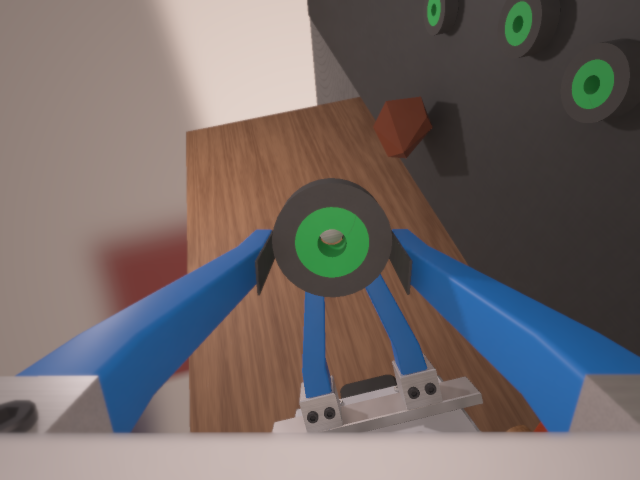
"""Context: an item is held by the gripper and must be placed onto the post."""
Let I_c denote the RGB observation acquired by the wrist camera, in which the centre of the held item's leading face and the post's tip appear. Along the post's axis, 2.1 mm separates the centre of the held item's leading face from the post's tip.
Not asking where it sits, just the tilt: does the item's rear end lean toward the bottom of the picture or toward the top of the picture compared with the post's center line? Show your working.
Leading end at (331, 232)
10 mm back along its center line: (331, 240)
If it were straight, that would be at (333, 238)
The difference has a component of 2.2 px toward the bottom of the picture
At about 2.73 px/mm, that's 2.2 / 2.73 = 0.8 mm
Its rear end leans asin(0.8 / 10) = 5° that way, so its leading end points toward the top of the picture
Answer: Down

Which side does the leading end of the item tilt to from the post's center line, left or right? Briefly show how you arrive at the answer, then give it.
Leading end at (331, 232)
10 mm back along its center line: (331, 240)
If it were straight, that would be at (333, 238)
The difference has a component of 1.6 px left
At about 2.79 px/mm, that's 1.6 / 2.79 = 0.6 mm
Its rear end leans asin(0.6 / 10) = 3° that way, so its leading end points right
Answer: Right

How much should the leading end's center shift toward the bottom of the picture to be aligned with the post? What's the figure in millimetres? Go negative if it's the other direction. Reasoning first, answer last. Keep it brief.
Leading end at (331, 232), post at (331, 230)
Gap along the axis ≈ 2.1 mm
Pushed straight on, it lands at (331, 231)
Its miss has a component of 0.2 px toward the bottom of the picture
Scale that way ≈ 2.5 px/mm
Offset = 0.2 / 2.5 = 0.1 mm
Answer: -0.1

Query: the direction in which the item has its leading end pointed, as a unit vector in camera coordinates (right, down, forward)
[0.00, -0.32, 0.95]
